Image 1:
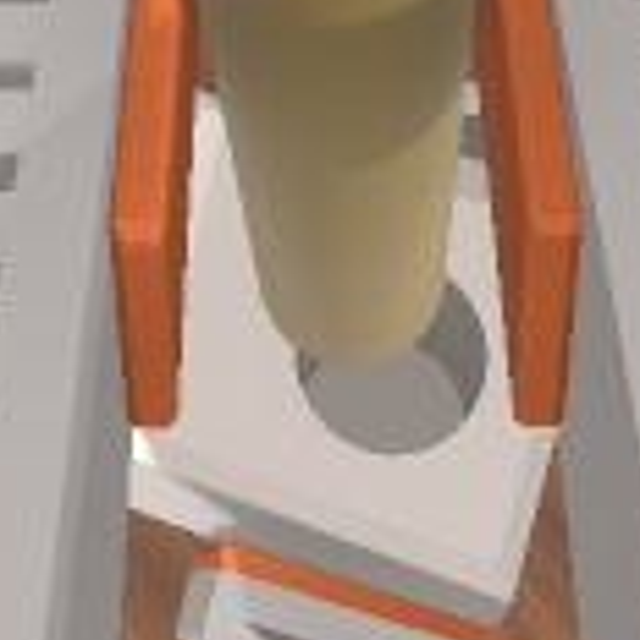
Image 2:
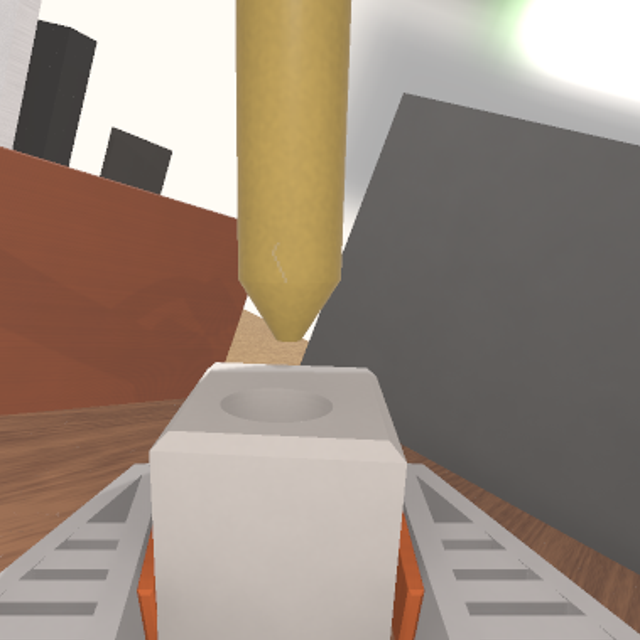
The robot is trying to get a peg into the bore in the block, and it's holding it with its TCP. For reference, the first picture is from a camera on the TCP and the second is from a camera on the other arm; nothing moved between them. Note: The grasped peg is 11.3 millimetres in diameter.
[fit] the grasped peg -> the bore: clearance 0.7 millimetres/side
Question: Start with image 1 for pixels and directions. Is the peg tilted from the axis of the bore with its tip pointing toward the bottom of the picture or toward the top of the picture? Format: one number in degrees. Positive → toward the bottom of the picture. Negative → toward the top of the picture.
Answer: 0
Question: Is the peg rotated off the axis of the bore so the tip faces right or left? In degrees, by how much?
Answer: right, 1°
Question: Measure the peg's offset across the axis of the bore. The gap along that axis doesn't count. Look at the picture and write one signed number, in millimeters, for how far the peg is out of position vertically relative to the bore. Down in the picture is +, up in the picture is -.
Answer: -2.0 mm
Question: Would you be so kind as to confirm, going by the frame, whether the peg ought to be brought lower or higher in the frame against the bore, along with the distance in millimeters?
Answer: Lower, 2.0 mm
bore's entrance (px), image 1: (391, 353)
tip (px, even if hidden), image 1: (352, 296)
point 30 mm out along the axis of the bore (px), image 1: (407, 225)
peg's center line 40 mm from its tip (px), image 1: (342, 88)
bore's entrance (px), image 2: (276, 403)
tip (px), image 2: (288, 339)
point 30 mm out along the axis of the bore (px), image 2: (283, 110)
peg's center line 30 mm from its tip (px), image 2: (292, 41)
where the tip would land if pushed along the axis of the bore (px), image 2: (286, 396)
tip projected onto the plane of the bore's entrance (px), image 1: (351, 321)
